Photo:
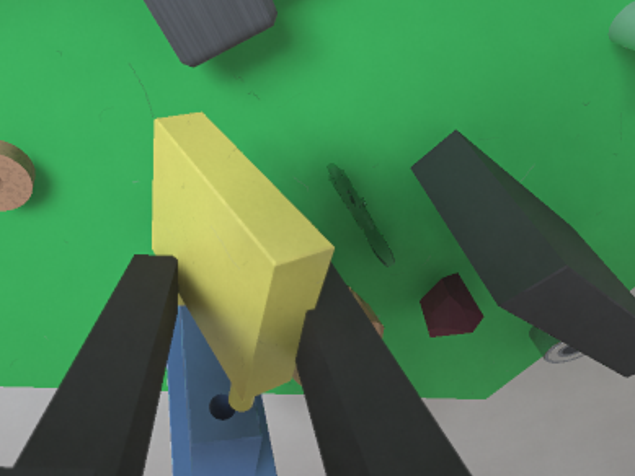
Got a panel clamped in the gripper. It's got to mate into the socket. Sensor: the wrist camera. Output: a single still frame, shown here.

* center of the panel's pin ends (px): (207, 345)
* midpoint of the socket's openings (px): (214, 343)
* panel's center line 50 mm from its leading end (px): (229, 188)
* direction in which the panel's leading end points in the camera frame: [-0.10, 0.78, 0.62]
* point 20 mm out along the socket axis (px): (215, 297)
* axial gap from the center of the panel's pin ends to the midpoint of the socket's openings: 0.0016 m
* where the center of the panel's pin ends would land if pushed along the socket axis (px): (207, 349)
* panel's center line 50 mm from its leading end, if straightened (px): (209, 202)

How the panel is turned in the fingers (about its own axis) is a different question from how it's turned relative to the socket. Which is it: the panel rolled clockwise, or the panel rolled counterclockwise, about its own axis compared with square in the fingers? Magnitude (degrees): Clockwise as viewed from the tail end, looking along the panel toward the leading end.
counterclockwise, 29°

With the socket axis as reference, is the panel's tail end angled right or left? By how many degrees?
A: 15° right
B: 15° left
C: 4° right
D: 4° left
C

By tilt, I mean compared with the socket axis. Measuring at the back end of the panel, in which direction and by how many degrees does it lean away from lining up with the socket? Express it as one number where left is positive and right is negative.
-4°

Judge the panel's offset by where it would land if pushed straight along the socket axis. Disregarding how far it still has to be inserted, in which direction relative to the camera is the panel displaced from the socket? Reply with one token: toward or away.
toward

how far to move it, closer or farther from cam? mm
farther, 1.6 mm

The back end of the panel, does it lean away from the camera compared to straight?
Yes

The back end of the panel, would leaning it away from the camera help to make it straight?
No

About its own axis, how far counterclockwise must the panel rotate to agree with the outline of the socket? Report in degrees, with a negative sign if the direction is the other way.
-20
